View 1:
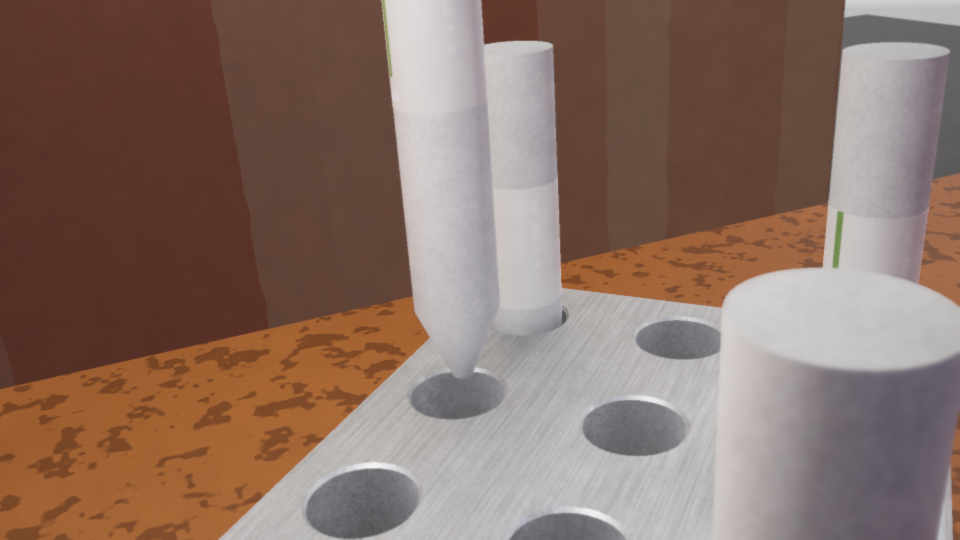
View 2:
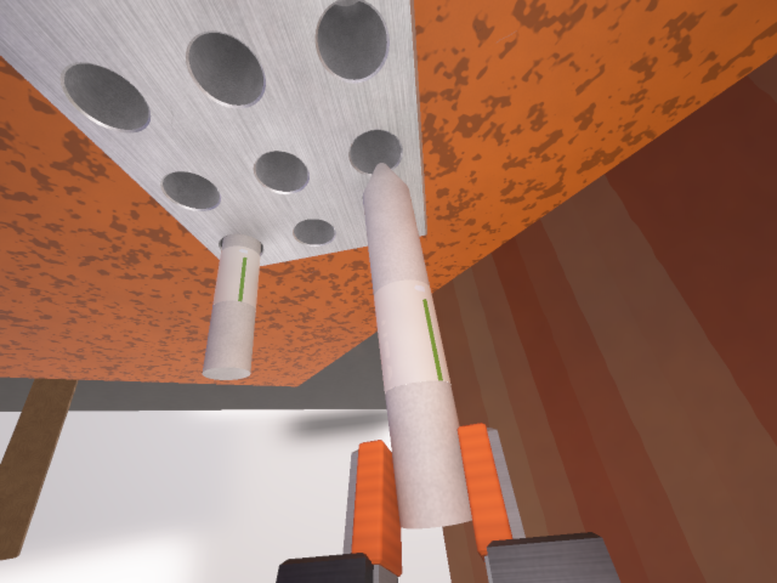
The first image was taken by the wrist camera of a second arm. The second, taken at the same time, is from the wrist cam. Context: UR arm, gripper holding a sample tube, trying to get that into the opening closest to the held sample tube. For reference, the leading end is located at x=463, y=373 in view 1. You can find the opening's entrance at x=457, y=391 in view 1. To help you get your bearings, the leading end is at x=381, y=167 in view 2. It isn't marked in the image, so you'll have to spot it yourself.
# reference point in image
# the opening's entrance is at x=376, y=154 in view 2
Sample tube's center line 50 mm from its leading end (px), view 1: x=443, y=138
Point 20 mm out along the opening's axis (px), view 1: x=449, y=302
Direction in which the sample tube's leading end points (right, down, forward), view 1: [0.07, 0.92, 0.39]
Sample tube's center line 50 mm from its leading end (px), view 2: x=399, y=276
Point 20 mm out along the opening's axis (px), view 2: x=381, y=193
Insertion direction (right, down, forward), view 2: [-0.12, -0.87, 0.48]
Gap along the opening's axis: 1.3 mm
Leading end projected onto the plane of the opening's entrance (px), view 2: x=381, y=165
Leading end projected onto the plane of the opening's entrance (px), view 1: x=463, y=378
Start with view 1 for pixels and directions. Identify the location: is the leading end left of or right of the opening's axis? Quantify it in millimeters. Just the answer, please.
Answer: Right, 1.4 mm
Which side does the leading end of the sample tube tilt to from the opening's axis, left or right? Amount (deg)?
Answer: 0°
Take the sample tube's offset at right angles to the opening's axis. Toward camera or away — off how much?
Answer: 5.0 mm away from the camera.
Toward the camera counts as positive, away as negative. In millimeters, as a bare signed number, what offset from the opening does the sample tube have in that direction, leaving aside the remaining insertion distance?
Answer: -5.0
